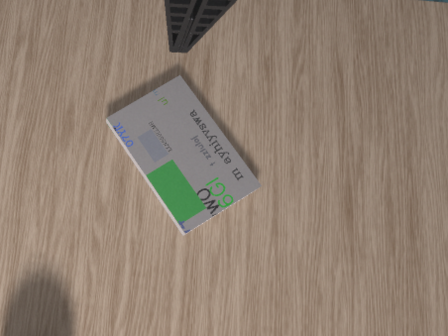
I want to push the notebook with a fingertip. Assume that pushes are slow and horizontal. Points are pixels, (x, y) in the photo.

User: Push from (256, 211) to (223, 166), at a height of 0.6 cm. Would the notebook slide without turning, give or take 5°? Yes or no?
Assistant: No
